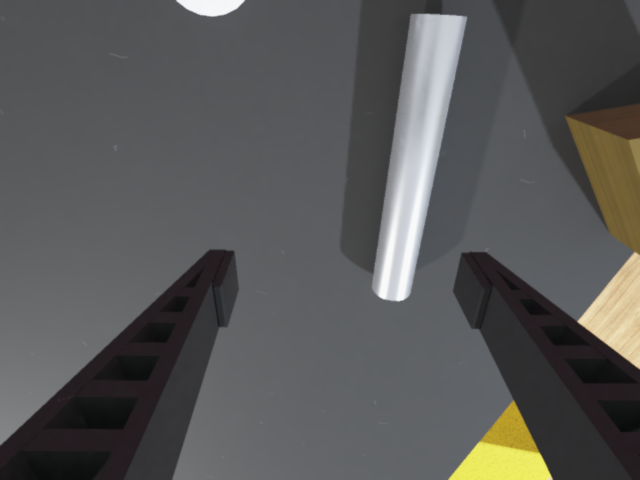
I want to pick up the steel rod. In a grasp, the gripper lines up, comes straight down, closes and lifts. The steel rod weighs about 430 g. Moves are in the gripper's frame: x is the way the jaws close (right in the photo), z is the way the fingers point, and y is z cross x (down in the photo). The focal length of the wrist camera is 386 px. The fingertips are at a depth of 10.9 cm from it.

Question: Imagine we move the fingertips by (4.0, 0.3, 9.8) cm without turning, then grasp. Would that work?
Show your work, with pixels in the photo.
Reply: Open fingertips: (351, 168) and (473, 169)
Their height above the table: 0.7 cm
Way in: clear.
The fingers overlap it by 1.6 cm from their tips.
Width at the pads: 2.2 cm
Once gripped, the pads press on it head-on.
Weight: about 430 g
Center of mass: (410, 176), 0.2 cm horizontally from the middle of where it's gripped
The pads can hold that.
Answer: Yes

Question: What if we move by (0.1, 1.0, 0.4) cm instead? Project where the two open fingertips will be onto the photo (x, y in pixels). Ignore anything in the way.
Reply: (246, 291) and (449, 293)

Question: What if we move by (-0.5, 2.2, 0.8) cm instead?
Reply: (233, 312) and (421, 313)

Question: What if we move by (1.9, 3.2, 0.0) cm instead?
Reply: (304, 354) and (495, 355)

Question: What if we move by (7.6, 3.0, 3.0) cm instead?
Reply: (454, 292) and (612, 293)
